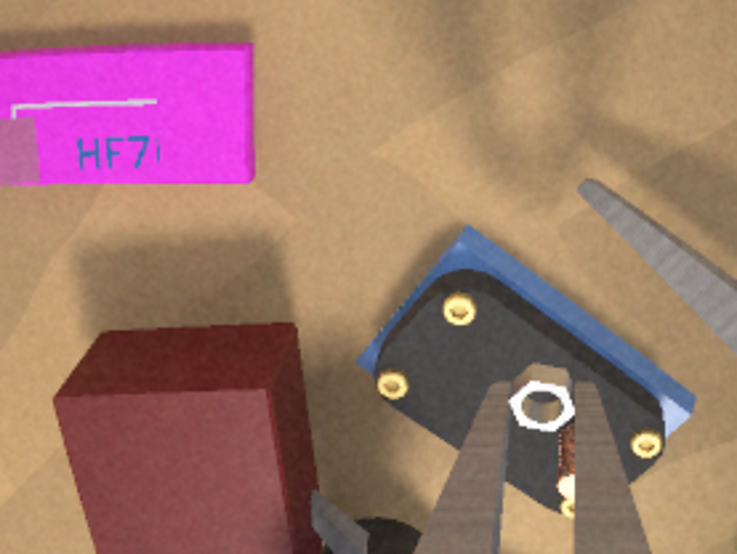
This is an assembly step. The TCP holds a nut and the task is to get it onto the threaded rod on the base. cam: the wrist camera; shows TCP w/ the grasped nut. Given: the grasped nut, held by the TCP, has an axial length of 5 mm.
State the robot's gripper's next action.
Tilt the nut's tail end 4° toward the camera, pivoting on its leading end. Shift the nut 6.1 mm right and 26.7 mm away from the camera. Then push it straight on.
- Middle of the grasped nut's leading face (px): (544, 387)
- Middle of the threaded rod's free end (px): (572, 487)
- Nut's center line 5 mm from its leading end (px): (542, 406)
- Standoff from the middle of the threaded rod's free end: 6.6 mm
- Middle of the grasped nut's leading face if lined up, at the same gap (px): (571, 510)
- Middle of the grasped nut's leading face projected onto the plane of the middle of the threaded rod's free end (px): (546, 365)
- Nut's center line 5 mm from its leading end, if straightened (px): (542, 404)
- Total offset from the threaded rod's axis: 27.4 mm
